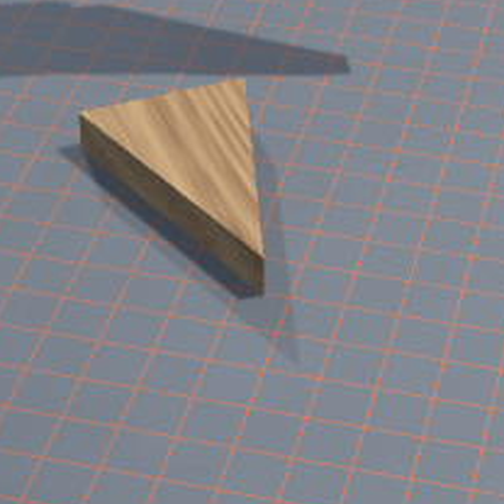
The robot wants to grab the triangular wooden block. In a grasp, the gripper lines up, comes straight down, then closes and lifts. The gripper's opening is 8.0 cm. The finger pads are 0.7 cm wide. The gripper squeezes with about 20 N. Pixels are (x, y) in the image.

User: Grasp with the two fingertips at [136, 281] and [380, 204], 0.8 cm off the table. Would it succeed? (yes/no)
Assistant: yes
